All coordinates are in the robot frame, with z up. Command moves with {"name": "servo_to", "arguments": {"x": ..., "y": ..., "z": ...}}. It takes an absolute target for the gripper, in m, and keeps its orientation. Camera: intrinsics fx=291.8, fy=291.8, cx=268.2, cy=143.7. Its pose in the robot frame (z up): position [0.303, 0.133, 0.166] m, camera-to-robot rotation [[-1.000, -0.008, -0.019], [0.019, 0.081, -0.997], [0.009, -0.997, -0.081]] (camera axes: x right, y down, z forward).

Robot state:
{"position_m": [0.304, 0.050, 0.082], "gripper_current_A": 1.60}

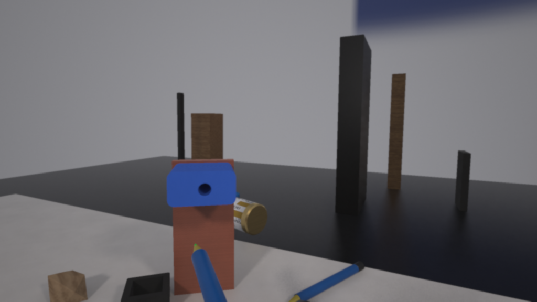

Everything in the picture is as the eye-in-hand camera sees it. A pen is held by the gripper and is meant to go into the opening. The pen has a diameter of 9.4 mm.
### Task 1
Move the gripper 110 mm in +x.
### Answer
{"name": "servo_to", "arguments": {"x": 0.414, "y": 0.050, "z": 0.082}}

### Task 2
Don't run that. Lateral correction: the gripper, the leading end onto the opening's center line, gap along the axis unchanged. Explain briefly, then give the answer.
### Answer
Now at [0.304, 0.050, 0.082]
Move by [-0.005, -0.001, 0.024]
x: 0.304 - 0.005 = 0.299
y: 0.050 - 0.001 = 0.049
z: 0.082 + 0.024 = 0.106
=> {"name": "servo_to", "arguments": {"x": 0.299, "y": 0.049, "z": 0.106}}
